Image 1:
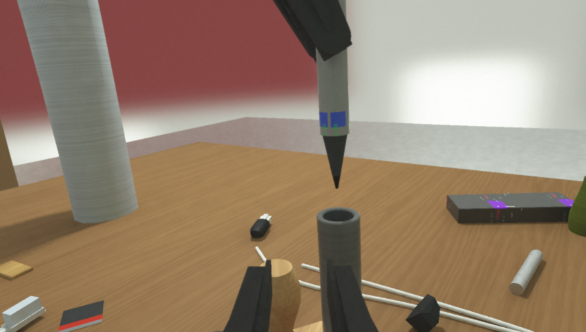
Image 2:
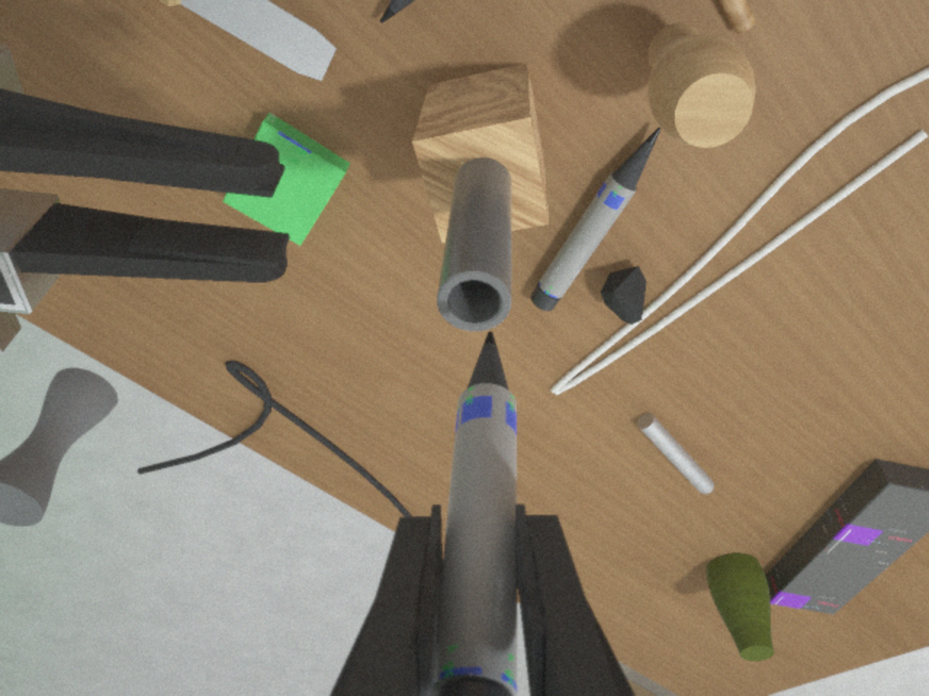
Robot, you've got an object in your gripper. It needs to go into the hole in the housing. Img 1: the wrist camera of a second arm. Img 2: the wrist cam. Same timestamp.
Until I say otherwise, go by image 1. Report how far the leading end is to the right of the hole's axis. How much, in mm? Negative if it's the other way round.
-0.1
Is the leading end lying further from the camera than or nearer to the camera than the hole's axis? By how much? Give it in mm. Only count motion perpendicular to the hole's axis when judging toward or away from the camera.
4.3 mm further
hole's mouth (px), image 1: (338, 214)
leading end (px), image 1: (336, 188)
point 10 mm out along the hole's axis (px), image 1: (337, 191)
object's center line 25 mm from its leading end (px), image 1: (334, 127)
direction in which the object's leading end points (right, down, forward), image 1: [0.07, 0.96, 0.26]
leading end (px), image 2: (490, 333)
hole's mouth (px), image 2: (473, 303)
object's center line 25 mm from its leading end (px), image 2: (486, 412)
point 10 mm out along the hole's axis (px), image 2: (471, 329)
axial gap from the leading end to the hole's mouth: 9.9 mm
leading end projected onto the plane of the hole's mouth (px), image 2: (491, 306)
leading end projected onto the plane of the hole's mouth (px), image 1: (337, 210)
